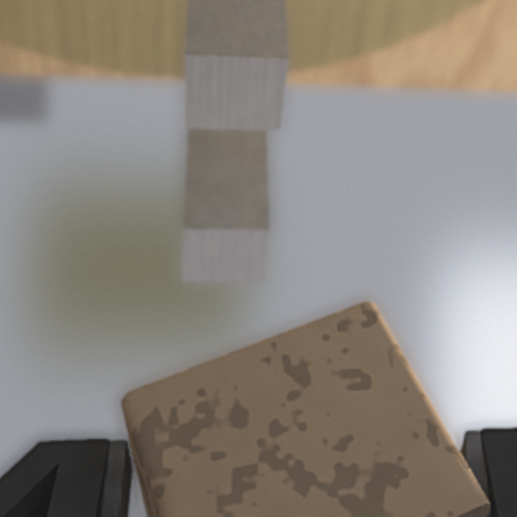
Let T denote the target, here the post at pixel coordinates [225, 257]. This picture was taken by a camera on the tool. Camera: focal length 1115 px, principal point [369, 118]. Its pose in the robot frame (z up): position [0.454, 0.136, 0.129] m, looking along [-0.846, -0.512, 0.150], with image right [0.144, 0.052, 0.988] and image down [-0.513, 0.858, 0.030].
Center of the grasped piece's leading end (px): [254, 408]
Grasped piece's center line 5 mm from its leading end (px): [281, 469]
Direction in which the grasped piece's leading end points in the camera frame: [-0.44, -0.68, 0.59]
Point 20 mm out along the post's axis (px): [224, 458]
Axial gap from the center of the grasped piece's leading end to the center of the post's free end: 22.5 mm
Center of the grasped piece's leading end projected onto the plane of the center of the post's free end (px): [250, 171]
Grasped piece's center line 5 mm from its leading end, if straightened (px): [254, 474]

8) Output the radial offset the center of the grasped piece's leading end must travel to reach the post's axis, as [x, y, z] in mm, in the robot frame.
[-11.3, 2.9, -1.7]

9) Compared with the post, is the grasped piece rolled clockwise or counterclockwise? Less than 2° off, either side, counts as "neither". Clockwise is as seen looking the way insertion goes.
Counterclockwise

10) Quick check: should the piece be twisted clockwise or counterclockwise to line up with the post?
clockwise

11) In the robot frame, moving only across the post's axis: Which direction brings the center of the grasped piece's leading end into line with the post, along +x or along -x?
-x

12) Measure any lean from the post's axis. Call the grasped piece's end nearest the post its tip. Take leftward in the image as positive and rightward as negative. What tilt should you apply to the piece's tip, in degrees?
-21°

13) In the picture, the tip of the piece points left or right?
left

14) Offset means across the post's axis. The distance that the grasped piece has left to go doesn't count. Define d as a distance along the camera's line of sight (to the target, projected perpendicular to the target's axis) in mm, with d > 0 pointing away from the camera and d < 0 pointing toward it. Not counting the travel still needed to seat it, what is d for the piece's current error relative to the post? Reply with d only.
-11.5

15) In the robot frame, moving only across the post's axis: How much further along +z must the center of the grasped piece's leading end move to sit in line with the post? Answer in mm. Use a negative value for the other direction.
-1.7

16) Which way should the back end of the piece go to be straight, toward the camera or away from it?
Toward the camera, by 2°.

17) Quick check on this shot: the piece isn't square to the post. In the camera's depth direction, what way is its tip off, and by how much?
Toward the camera, 2°

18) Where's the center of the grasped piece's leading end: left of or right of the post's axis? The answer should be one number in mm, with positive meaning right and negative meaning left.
2.2

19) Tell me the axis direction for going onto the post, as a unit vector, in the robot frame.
[-0.25, -0.97, 0.00]
